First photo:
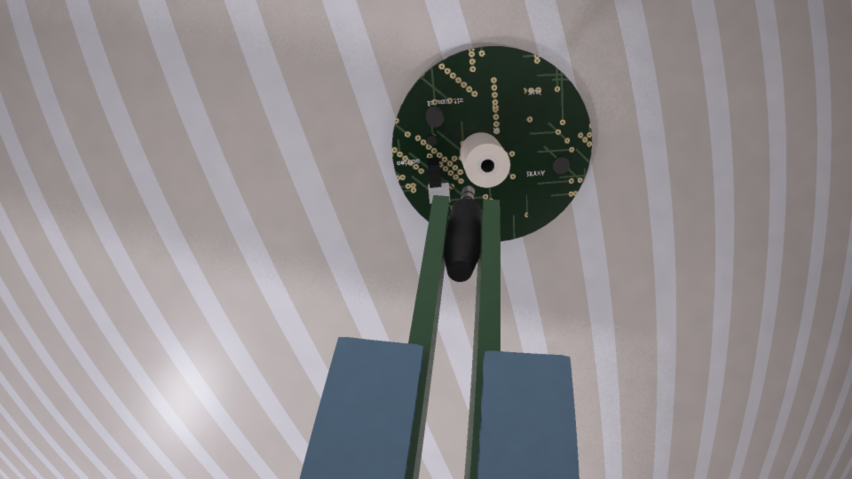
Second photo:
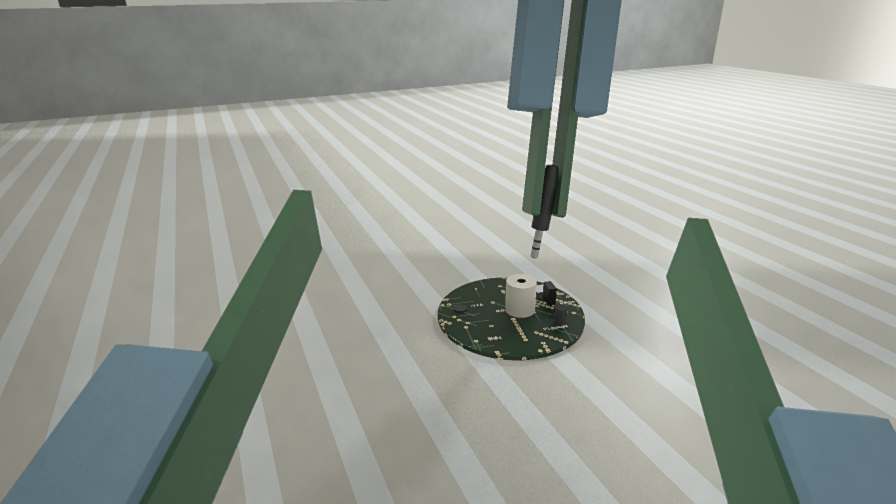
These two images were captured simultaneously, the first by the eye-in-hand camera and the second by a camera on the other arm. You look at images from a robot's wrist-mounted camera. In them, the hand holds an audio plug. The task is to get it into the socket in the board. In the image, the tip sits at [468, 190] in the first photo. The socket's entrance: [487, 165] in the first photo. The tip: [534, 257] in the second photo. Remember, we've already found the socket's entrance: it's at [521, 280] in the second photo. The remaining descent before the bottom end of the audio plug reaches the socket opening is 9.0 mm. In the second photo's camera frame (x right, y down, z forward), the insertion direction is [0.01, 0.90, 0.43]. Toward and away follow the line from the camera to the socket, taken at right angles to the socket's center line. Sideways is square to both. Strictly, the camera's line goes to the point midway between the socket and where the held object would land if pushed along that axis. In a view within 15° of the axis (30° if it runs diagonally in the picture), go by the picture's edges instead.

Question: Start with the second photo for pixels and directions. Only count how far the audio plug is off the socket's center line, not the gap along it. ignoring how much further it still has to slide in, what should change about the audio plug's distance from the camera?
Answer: make it closer
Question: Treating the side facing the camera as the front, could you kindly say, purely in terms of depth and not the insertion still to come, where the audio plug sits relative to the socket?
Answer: Behind it
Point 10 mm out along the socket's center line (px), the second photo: [522, 260]
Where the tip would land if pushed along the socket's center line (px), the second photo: [532, 275]
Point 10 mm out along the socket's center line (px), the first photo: [493, 176]
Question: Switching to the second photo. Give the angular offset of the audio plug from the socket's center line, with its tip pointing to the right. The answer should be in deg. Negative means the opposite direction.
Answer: -7
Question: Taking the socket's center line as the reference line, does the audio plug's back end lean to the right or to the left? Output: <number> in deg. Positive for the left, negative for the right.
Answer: -7
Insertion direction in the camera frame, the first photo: [-0.03, -0.42, 0.91]
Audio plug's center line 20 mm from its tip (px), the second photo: [542, 214]
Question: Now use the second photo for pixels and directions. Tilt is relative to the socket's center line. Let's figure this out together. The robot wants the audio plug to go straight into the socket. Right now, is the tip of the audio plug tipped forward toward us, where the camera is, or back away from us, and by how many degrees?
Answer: Forward toward us, 6 degrees.
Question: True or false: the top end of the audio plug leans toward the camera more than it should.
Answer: False
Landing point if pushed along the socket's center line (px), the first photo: [465, 180]
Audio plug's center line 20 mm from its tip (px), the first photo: [465, 222]
